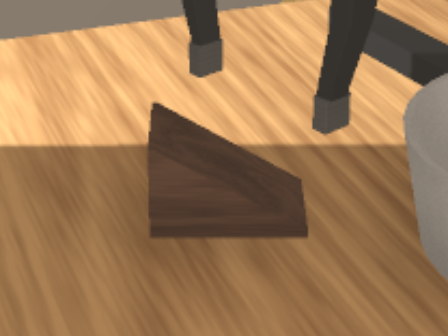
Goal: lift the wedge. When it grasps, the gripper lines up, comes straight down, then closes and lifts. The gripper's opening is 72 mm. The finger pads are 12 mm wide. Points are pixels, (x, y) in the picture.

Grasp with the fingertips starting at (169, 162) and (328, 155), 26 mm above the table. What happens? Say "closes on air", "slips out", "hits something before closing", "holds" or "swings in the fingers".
hits something before closing
